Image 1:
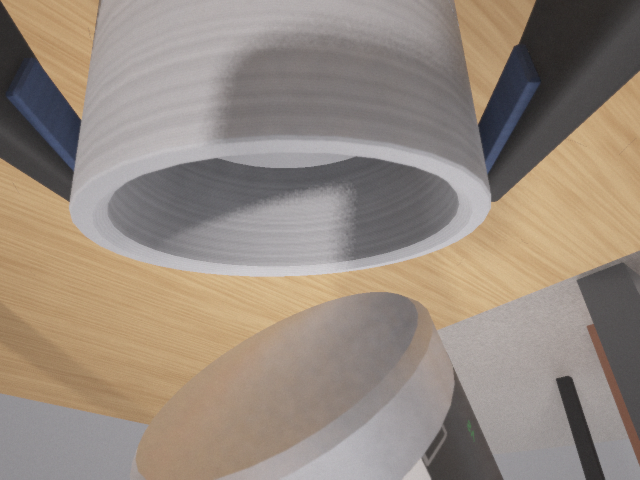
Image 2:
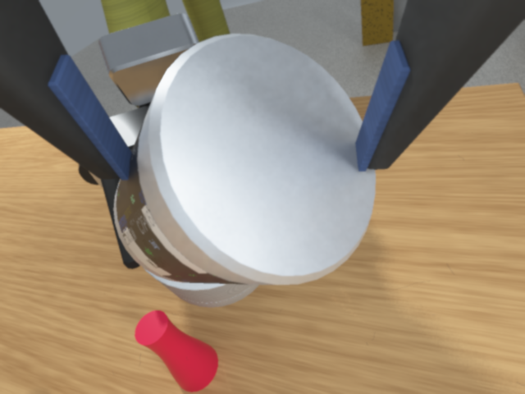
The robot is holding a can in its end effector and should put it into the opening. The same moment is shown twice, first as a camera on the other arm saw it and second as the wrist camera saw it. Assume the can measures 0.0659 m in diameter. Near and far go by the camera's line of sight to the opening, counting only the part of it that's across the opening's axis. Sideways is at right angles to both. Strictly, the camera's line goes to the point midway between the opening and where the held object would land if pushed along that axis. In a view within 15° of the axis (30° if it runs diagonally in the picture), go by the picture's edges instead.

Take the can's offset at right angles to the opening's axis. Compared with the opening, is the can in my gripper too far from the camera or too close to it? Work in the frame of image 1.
It's too far from the camera.
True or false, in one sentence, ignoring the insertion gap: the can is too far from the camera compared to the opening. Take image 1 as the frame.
True, it is too far from the camera.
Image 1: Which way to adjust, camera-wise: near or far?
Near.
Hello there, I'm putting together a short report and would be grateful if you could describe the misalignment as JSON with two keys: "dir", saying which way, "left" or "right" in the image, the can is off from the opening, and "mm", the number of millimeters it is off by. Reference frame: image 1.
{"dir": "left", "mm": 2.7}
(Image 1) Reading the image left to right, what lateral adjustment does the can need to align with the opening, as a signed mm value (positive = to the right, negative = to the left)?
+2.7 mm
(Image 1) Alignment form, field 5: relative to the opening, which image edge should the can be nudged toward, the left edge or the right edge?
Right edge
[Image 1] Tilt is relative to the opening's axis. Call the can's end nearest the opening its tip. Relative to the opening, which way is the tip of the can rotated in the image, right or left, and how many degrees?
Left, 24 degrees
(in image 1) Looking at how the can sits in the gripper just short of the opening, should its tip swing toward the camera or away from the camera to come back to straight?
Its tip should swing 22° away from the camera.
